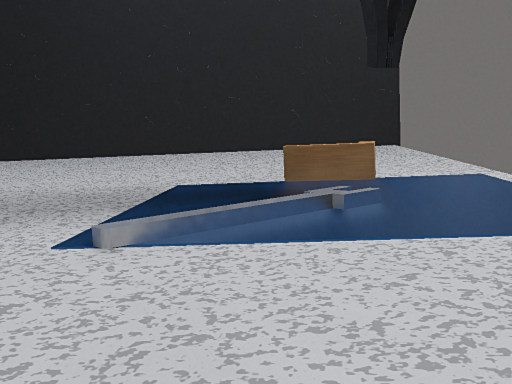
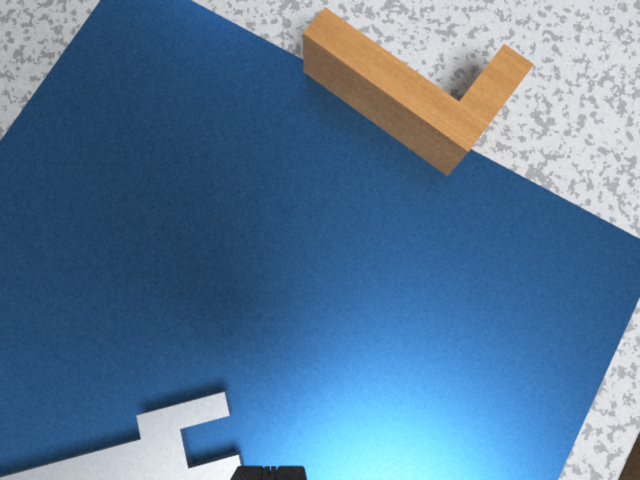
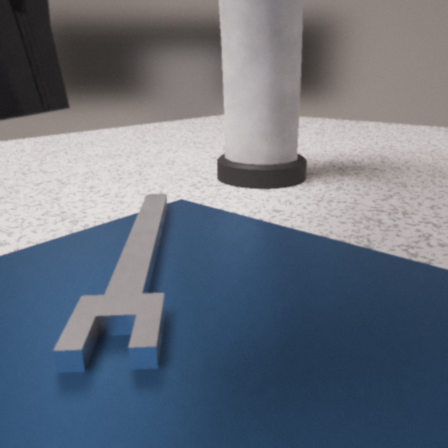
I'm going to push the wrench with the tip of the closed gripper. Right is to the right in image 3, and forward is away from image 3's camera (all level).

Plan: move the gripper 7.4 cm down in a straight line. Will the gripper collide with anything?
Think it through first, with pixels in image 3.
Path of the gripper's tip: (26, 115) to (70, 371)
Height above the table: 9.1 cm to 1.7 cm
Nothing is in the way.
Answer: No
